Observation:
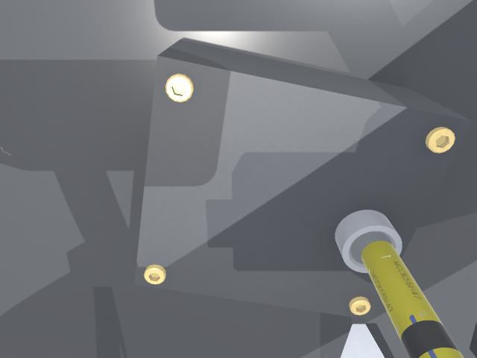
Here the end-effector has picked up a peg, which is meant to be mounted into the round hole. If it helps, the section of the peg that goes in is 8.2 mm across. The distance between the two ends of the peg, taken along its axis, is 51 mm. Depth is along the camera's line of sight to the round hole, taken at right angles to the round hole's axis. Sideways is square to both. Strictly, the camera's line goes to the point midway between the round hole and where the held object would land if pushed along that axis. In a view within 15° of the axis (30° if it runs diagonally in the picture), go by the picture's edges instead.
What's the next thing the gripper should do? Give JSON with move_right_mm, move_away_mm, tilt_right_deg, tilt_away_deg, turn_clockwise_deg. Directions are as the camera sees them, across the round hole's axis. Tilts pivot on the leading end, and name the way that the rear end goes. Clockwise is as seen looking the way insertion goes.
{"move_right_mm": -0.8, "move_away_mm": -1.8, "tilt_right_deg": 0, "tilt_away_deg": 0, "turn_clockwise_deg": 0}
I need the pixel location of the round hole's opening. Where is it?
(372, 250)
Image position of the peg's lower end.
(378, 254)
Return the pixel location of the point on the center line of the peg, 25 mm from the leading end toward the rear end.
(426, 341)
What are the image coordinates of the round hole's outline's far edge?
(379, 263)
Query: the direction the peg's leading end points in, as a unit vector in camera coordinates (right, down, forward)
[0.00, -0.44, 0.90]
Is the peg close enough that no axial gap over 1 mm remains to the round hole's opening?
Yes
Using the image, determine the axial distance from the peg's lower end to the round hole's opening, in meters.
0.000 m
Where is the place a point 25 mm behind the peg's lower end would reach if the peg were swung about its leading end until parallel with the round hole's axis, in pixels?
(426, 341)
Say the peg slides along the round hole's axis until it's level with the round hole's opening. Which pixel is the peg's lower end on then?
(377, 253)
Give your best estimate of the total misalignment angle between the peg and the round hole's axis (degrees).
0°
